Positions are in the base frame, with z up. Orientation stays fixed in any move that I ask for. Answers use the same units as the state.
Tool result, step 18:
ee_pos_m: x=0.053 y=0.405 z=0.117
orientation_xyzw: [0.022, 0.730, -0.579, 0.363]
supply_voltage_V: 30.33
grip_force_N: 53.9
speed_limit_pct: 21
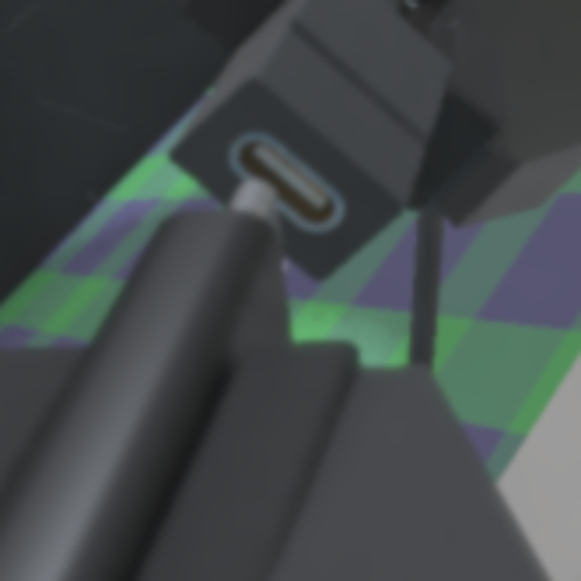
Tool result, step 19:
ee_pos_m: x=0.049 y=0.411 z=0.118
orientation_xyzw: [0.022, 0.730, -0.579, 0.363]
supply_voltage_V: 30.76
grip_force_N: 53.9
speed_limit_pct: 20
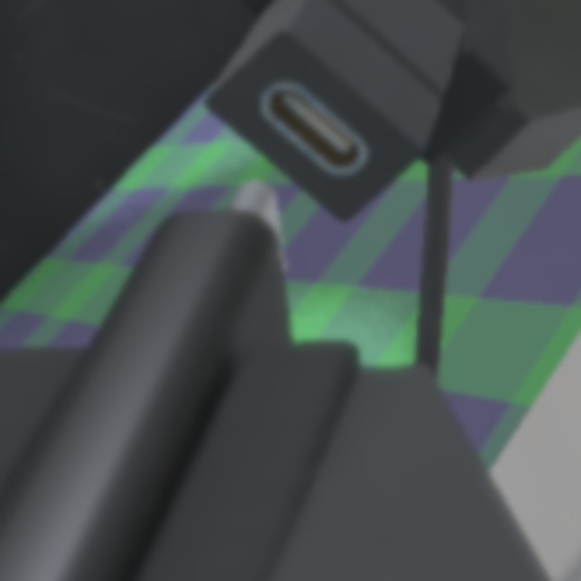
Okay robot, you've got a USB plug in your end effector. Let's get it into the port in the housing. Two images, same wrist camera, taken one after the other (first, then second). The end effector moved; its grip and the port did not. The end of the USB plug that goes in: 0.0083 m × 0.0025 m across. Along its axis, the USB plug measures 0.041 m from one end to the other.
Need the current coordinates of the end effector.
x=0.049 y=0.411 z=0.118
